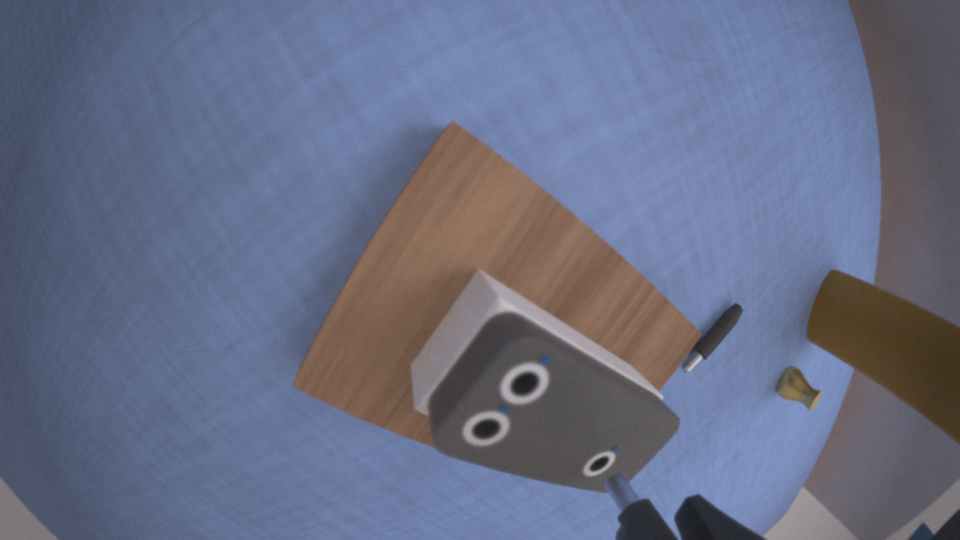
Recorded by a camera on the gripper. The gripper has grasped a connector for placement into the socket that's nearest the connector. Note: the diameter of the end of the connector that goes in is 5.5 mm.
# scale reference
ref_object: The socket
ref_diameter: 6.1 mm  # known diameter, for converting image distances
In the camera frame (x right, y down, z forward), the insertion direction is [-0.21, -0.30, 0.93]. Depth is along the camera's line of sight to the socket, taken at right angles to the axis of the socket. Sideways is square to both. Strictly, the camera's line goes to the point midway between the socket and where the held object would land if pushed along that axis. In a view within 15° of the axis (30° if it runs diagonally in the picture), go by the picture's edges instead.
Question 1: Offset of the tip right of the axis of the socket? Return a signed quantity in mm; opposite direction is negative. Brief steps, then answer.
Tip at [612, 478], socket at [599, 464]
Gap along the axis ≈ 6.2 mm
Pushed straight in, it lands at [601, 462]
Its miss has a component of 2.7 px right
Scale that way ≈ 3.85 px/mm
Offset = 2.7 / 3.85 = 0.7 mm
So: 0.7

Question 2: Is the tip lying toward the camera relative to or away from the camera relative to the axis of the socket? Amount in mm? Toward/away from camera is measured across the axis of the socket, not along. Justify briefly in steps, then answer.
Tip at [612, 478], socket at [599, 464]
Gap along the axis ≈ 6.2 mm
Pushed straight in, it lands at [601, 462]
Its miss has a component of 0.1 px toward the camera
Scale that way ≈ 1.83 px/mm
Offset = 0.1 / 1.83 = 0.1 mm
So: 0.1 mm toward

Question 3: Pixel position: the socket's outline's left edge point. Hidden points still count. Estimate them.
[589, 470]

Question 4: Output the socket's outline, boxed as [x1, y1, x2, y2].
[589, 456, 609, 471]

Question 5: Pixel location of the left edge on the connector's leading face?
[606, 483]

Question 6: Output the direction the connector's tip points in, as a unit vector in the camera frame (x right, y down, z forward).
[-0.21, -0.30, 0.93]

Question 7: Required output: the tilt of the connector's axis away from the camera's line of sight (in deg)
63
